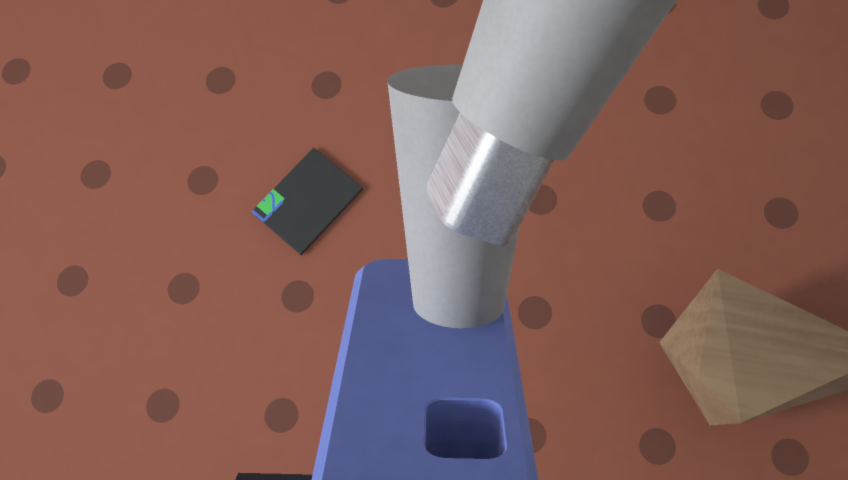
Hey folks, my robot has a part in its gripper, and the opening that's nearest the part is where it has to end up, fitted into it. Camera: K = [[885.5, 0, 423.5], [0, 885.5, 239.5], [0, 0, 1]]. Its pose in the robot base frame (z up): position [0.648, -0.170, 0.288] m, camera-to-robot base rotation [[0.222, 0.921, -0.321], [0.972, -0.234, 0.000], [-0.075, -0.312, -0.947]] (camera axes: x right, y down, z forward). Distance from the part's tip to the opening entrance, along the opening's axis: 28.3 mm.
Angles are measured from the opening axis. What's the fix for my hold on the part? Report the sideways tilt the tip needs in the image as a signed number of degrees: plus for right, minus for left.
22°
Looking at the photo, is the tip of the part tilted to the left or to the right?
To the left.
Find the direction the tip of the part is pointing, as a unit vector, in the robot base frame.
[0.57, -0.58, -0.58]
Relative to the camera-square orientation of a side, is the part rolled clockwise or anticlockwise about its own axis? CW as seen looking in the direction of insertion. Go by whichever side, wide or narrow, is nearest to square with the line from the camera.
anticlockwise
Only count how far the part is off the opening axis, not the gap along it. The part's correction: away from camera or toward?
Toward the camera.
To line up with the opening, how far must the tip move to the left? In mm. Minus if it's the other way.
-0.8
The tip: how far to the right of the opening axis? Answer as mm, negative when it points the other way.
-0.8
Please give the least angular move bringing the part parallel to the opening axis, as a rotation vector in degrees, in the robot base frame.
[14, -4, 17]
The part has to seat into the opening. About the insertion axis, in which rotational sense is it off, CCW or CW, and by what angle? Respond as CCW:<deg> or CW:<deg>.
CCW:14
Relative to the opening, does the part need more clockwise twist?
Yes.
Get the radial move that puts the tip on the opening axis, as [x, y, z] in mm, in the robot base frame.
[4.6, -0.3, 5.4]
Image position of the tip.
(466, 215)
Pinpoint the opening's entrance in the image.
(464, 426)
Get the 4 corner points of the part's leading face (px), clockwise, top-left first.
(423, 184), (486, 204), (512, 249), (444, 228)
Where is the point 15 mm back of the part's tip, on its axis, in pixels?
(515, 115)
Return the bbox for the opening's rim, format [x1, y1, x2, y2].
[425, 397, 506, 458]
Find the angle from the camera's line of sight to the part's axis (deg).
71
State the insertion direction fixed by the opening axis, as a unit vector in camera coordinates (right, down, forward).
[-0.02, 0.93, 0.37]
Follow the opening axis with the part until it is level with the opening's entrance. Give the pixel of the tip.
(459, 398)
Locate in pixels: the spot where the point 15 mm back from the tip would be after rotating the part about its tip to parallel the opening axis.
(470, 105)
